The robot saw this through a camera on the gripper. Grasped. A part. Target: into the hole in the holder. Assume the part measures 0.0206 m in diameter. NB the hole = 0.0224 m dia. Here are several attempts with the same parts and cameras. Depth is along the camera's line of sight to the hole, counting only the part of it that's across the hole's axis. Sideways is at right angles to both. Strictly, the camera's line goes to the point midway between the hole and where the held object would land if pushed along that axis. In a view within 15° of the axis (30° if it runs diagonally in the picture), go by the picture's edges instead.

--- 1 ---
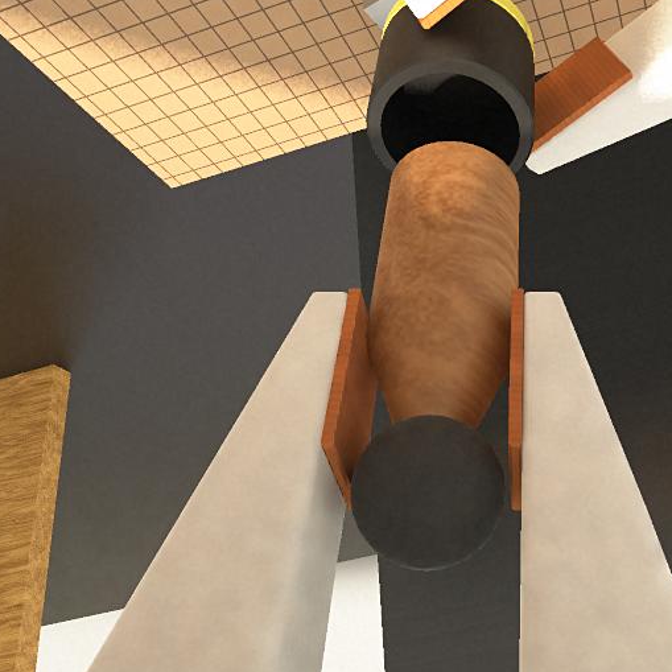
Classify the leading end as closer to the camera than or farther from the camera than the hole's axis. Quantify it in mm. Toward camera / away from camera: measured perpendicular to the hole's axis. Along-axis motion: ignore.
farther, 4.5 mm
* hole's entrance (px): (450, 134)
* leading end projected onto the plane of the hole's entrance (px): (458, 158)

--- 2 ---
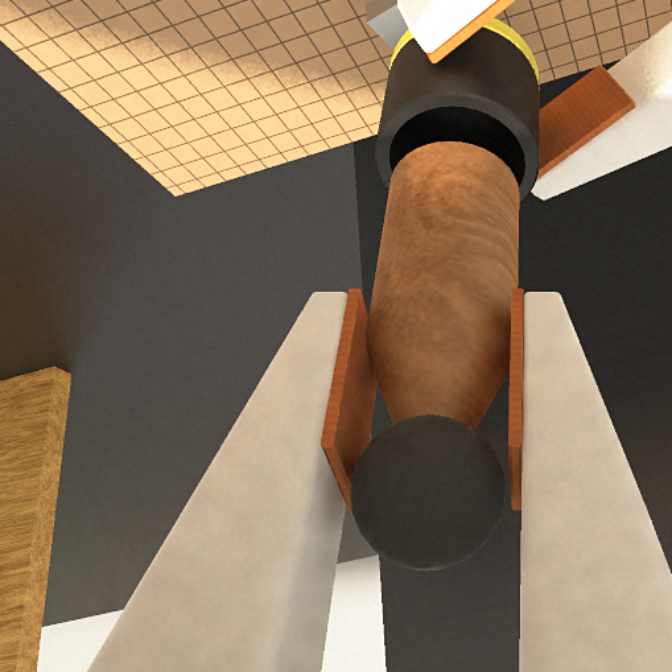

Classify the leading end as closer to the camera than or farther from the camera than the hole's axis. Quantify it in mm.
0.0 mm
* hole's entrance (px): (457, 164)
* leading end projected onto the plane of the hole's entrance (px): (457, 164)

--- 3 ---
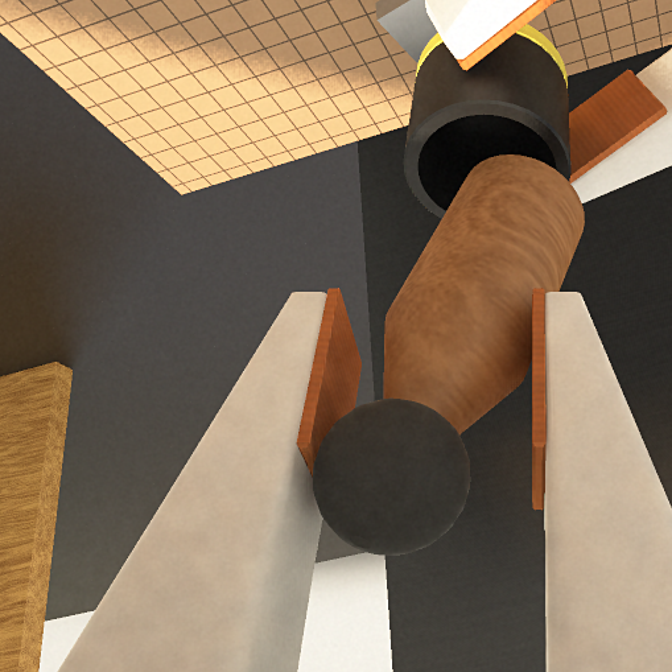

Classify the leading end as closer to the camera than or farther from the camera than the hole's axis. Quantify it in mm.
farther, 2.8 mm
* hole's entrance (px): (487, 173)
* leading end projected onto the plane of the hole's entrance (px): (523, 187)

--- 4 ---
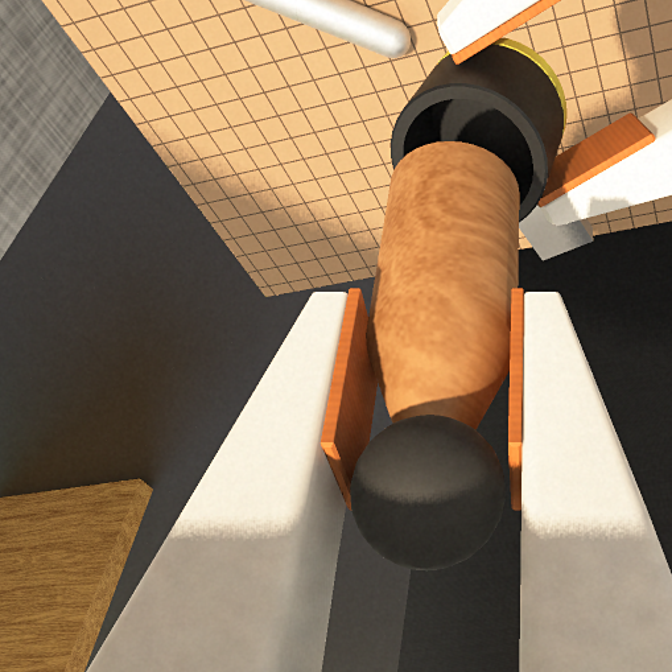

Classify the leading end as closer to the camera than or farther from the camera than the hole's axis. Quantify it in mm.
farther, 0.6 mm
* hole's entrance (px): (467, 164)
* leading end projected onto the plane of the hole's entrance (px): (467, 168)

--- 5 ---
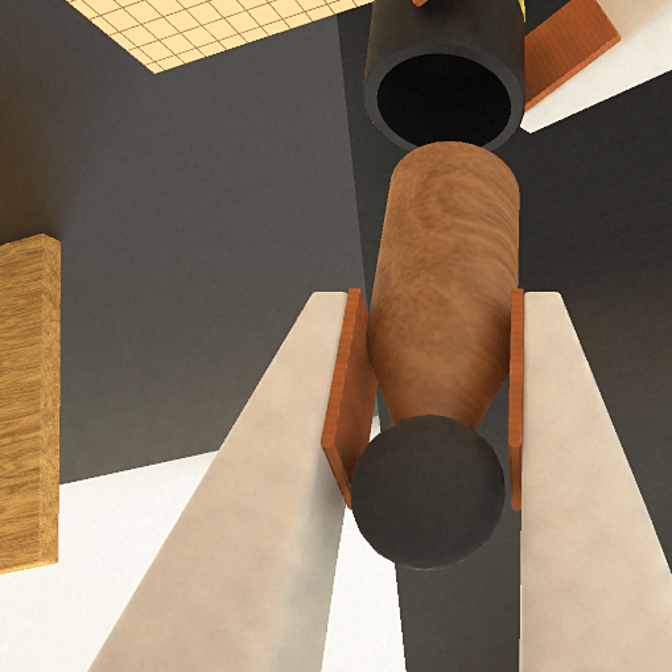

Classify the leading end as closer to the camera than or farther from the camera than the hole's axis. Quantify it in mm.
farther, 1.0 mm
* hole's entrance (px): (444, 106)
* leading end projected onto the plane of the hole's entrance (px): (458, 112)

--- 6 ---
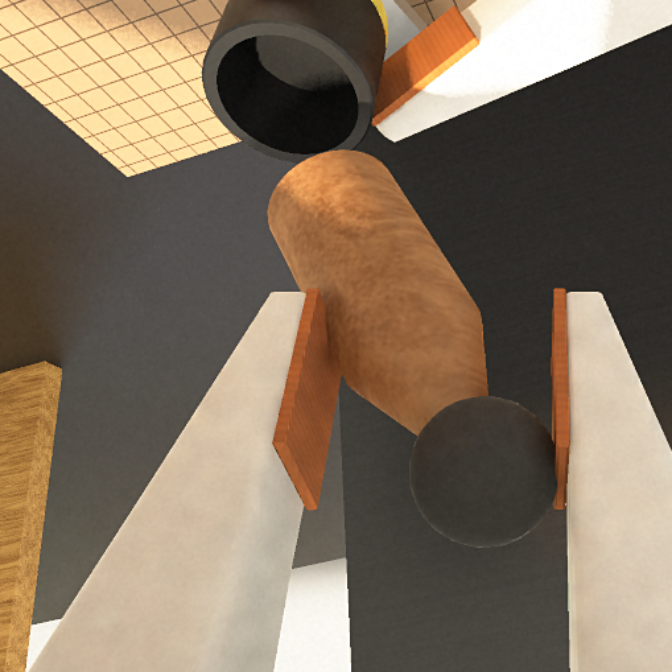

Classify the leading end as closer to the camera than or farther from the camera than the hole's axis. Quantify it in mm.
farther, 2.9 mm
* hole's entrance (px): (288, 98)
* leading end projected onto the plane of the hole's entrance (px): (348, 133)

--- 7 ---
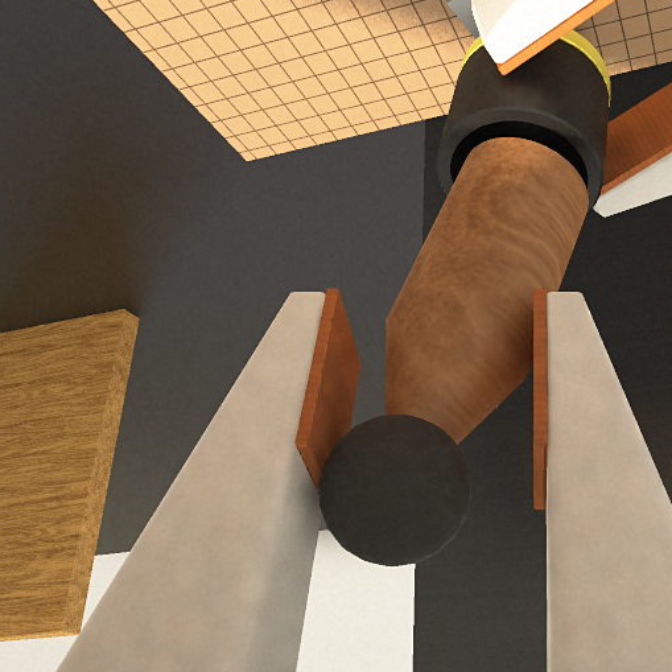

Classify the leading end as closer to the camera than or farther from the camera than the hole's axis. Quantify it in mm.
closer, 1.8 mm
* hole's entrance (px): (518, 178)
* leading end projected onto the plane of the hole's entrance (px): (528, 171)
